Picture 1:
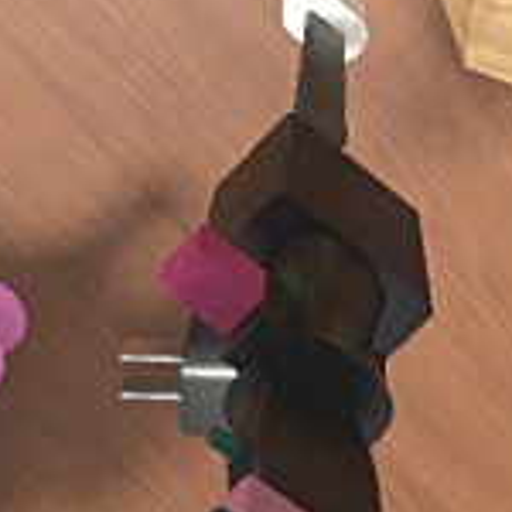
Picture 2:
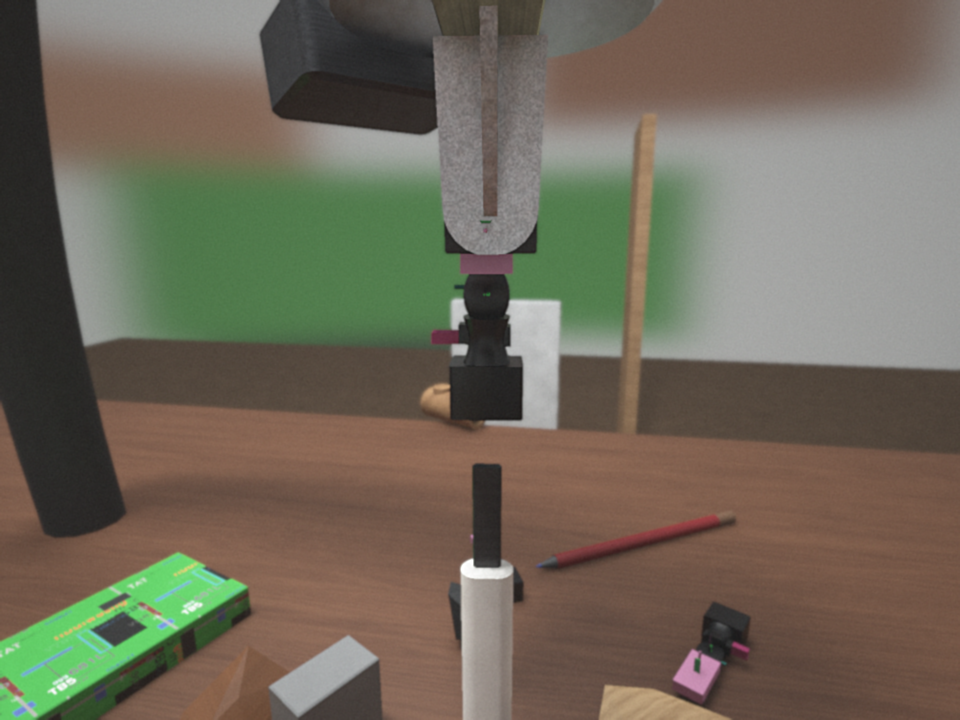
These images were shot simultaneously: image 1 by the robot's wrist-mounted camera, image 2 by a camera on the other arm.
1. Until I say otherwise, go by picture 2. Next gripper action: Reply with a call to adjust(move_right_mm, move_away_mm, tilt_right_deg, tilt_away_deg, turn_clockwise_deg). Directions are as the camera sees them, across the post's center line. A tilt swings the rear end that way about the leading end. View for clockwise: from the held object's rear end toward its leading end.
adjust(0.0, 0.0, 0, 0, 0)
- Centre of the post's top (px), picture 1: (320, 129)
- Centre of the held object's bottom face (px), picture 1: (317, 201)
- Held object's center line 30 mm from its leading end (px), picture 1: (305, 484)
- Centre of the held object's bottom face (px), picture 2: (486, 413)
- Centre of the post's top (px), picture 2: (486, 464)
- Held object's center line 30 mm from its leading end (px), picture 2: (486, 292)
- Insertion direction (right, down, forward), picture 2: [0.00, 0.97, 0.24]
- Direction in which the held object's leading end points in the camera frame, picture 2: [0.00, 0.97, 0.24]
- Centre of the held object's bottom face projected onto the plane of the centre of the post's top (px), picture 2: (486, 464)
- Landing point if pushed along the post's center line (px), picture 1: (320, 129)
